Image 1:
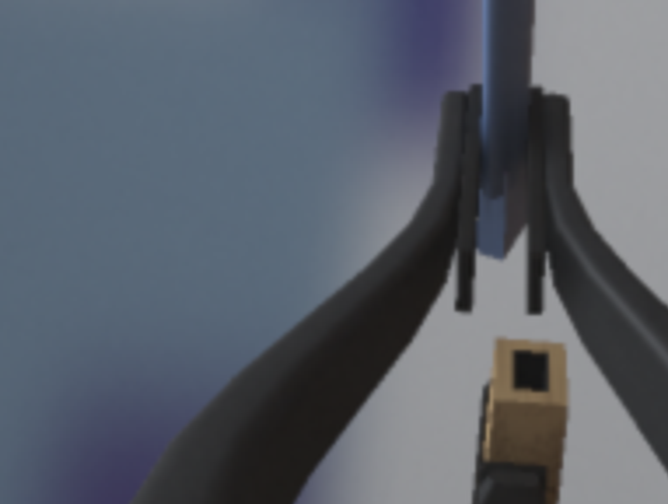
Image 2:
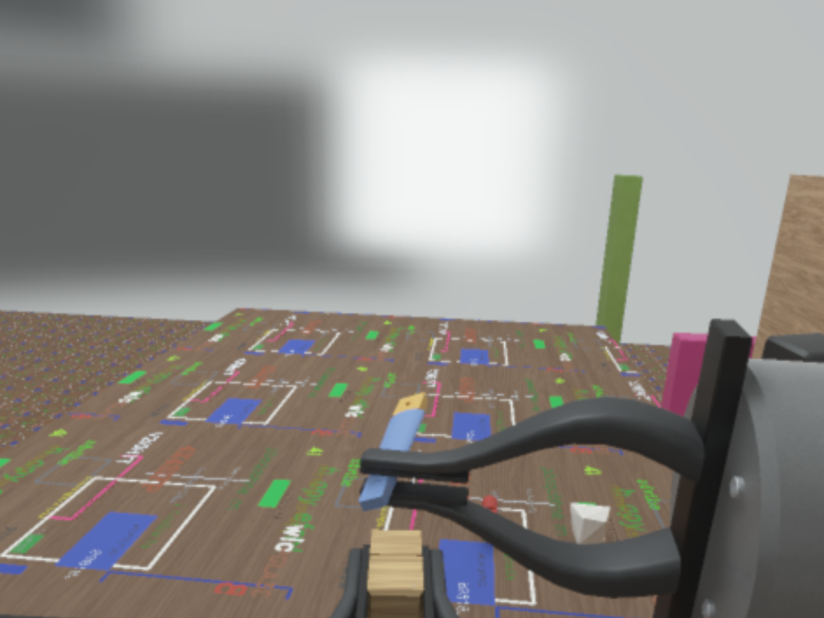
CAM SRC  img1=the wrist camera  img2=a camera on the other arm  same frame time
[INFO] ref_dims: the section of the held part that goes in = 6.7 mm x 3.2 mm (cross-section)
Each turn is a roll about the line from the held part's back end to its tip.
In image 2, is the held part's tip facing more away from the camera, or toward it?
toward
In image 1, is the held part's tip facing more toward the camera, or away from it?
away
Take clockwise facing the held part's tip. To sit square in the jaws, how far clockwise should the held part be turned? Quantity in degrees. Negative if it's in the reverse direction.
22
